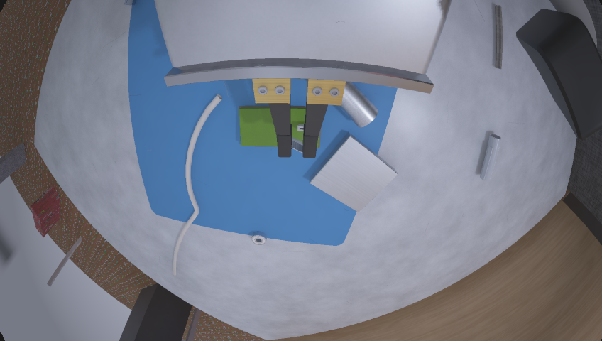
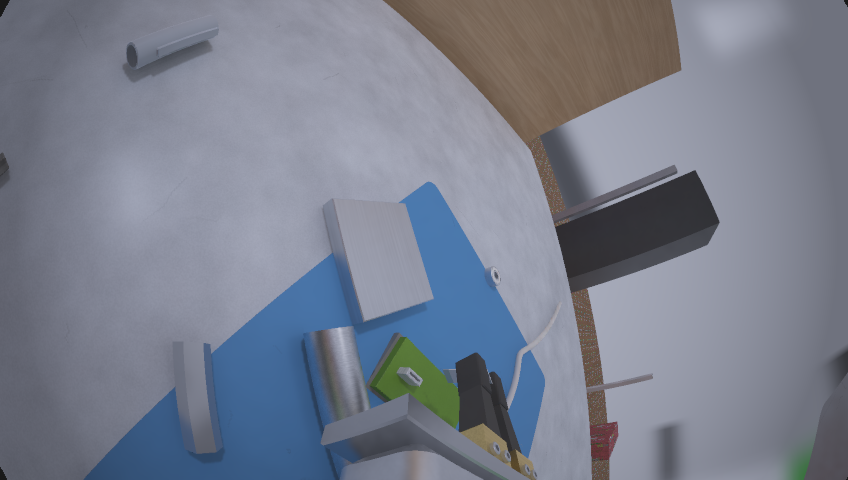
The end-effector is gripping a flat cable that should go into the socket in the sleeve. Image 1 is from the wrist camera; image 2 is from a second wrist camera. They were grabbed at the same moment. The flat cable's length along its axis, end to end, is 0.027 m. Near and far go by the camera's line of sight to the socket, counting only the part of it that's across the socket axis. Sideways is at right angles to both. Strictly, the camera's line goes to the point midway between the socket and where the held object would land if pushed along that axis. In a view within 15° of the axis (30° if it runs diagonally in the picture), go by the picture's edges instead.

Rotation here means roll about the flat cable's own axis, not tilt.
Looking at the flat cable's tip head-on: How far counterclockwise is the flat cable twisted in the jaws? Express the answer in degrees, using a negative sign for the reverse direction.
24.0
